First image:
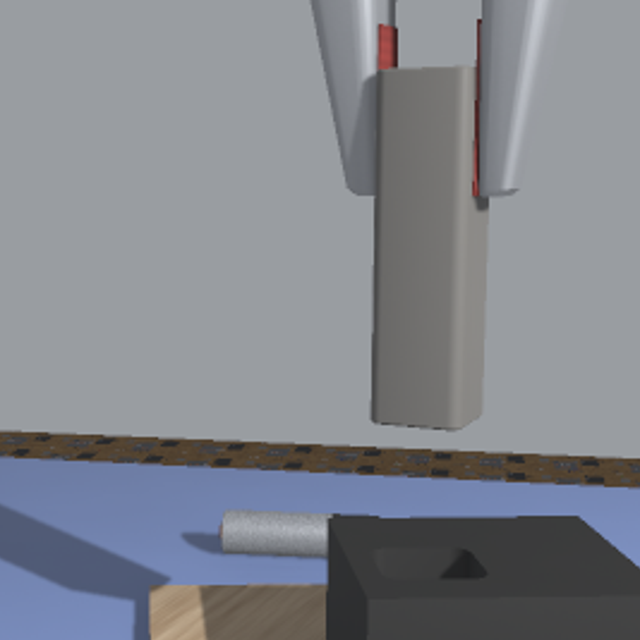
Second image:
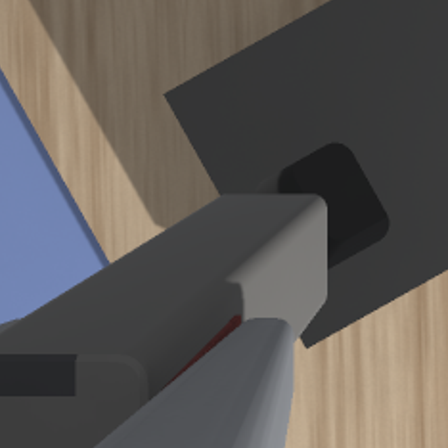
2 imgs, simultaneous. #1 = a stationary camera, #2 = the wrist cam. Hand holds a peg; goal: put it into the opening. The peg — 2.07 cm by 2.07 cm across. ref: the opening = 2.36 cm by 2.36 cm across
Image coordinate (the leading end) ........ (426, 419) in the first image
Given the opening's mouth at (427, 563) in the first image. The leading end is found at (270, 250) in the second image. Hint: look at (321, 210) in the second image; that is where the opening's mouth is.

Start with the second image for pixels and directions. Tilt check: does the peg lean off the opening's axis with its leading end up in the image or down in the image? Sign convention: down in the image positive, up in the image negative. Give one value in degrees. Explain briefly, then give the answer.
Leading end at (270, 250)
50 mm back along its center line: (154, 357)
If it were straight, that would be at (154, 357)
The difference has a component of 0.0 px up in the image
At about 7.8 px/mm, that's 0.0 / 7.8 = 0.0 mm
Its rear end leans asin(0.0 / 50) = 0° that way
Answer: 0
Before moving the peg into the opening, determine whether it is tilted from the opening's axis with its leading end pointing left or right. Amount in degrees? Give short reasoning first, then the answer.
Leading end at (270, 250)
50 mm back along its center line: (154, 357)
If it were straight, that would be at (154, 357)
The difference has a component of 0.0 px left
At about 7.8 px/mm, that's 0.0 / 7.8 = 0.0 mm
Its rear end leans asin(0.0 / 50) = 0° that way
Answer: 0°
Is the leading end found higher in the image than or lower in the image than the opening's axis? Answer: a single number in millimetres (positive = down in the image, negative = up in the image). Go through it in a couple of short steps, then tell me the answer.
Leading end at (270, 250), opening at (321, 210)
Gap along the axis ≈ 33.2 mm
Pushed straight in, it lands at (316, 208)
Its miss has a component of 1.6 px up in the image
Scale that way ≈ 4.65 px/mm
Offset = 1.6 / 4.65 = 0.3 mm
Answer: -0.3
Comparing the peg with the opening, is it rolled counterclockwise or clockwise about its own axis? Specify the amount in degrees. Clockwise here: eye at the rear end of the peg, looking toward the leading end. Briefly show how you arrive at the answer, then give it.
Across its leading end, its midline runs from (270, 196) to (270, 305)
Matched to the opening, that would run from (244, 203) to (297, 298)
So it's rolled about 29° clockwise
Answer: Clockwise, 29°
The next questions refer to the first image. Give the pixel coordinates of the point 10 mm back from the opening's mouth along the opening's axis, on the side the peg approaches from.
(428, 520)
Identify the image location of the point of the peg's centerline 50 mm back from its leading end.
(432, 194)
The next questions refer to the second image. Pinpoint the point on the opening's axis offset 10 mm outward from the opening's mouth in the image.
(309, 221)
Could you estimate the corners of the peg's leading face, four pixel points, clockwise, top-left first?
(216, 196), (325, 196), (325, 305), (216, 305)
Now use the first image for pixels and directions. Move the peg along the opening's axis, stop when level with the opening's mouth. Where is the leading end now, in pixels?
(423, 562)
